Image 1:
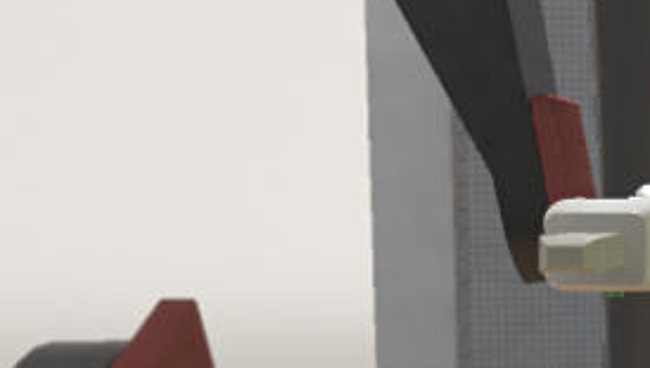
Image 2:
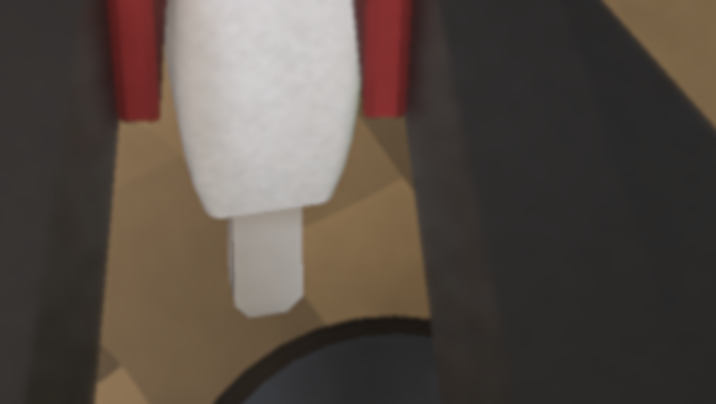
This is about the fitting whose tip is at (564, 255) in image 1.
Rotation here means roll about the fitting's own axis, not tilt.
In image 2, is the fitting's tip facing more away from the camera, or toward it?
Away

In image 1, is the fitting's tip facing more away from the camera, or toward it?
Toward

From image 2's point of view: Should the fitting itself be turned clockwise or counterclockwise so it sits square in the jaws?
Clockwise

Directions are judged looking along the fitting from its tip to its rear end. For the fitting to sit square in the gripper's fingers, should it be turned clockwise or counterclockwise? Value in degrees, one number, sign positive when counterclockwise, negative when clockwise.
10.0

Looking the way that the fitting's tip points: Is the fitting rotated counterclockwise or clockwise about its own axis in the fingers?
Counterclockwise

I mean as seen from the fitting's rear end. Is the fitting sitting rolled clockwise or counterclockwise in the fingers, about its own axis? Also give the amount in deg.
10.0° counterclockwise
